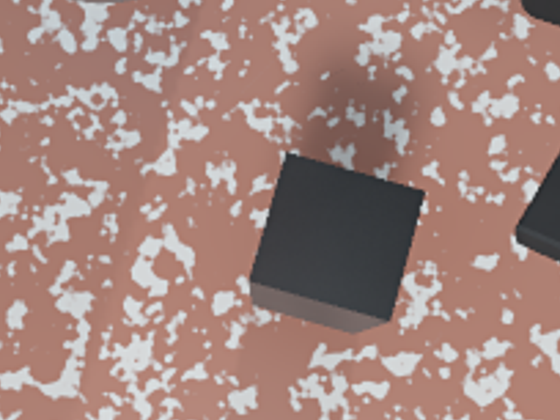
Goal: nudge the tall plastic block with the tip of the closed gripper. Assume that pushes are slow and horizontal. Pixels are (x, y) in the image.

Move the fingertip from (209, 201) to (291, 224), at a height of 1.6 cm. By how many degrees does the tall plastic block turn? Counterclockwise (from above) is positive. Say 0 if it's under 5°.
-19

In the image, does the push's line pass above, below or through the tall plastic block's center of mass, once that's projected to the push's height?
Above it

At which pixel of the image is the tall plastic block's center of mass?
(325, 257)

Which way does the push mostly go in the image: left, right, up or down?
right
